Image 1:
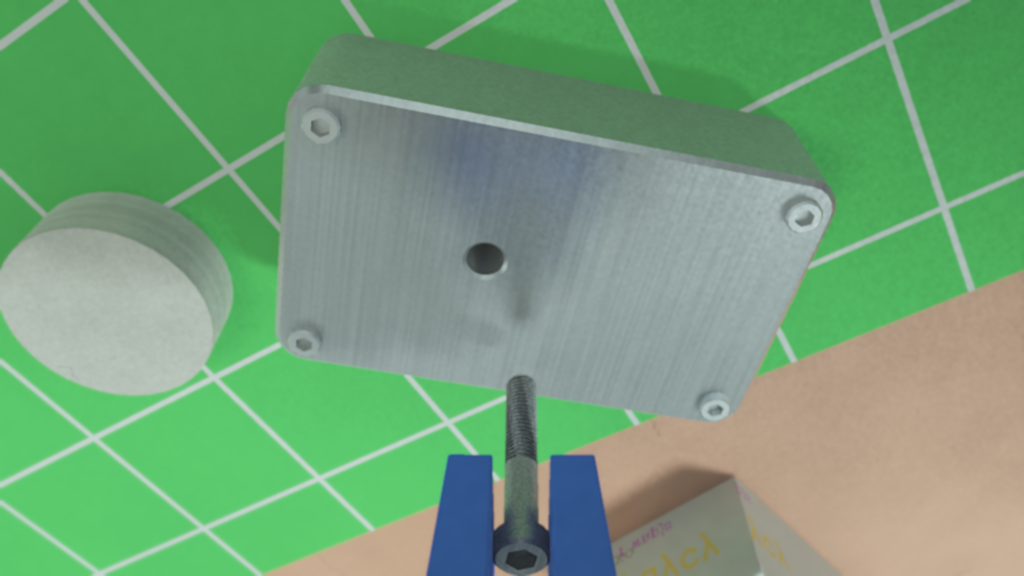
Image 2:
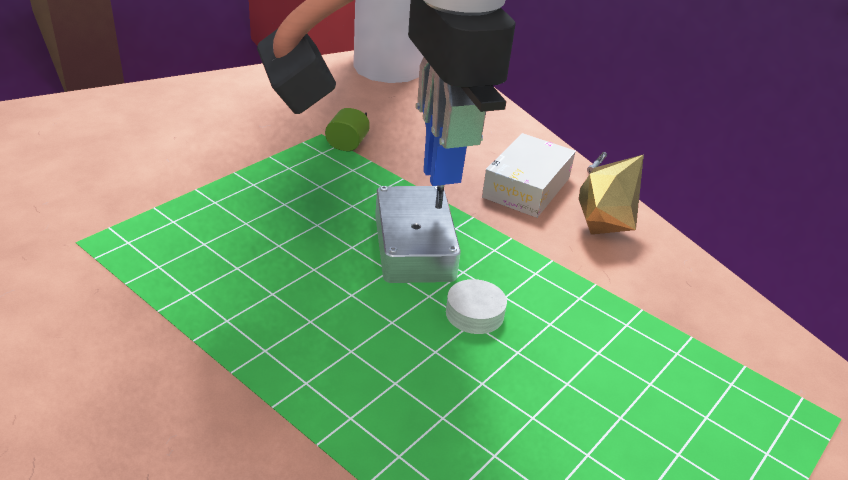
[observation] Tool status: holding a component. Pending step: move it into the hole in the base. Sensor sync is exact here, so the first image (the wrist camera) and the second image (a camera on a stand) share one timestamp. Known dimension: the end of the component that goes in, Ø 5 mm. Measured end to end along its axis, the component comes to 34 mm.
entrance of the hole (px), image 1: (485, 261)
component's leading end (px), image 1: (521, 384)
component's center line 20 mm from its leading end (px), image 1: (521, 477)
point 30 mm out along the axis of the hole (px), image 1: (476, 385)
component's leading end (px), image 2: (438, 207)
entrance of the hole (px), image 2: (416, 226)
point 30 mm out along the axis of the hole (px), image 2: (419, 190)
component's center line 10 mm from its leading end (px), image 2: (439, 195)
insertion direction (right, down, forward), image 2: [-0.08, 0.80, 0.60]
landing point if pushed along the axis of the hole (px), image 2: (437, 218)
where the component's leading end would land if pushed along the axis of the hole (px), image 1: (521, 347)
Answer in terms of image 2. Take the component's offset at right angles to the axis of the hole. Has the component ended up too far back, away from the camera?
Yes
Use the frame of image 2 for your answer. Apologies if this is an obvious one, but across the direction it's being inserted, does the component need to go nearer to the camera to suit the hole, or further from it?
nearer
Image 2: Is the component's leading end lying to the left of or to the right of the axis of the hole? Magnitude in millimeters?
right, 14.3 mm
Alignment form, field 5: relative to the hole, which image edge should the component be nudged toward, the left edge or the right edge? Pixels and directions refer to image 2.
Left edge
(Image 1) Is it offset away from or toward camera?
Away
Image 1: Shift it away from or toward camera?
Toward
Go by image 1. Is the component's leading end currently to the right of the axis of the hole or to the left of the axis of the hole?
right
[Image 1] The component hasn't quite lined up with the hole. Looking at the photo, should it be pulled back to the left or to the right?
It should be pulled back to the left.
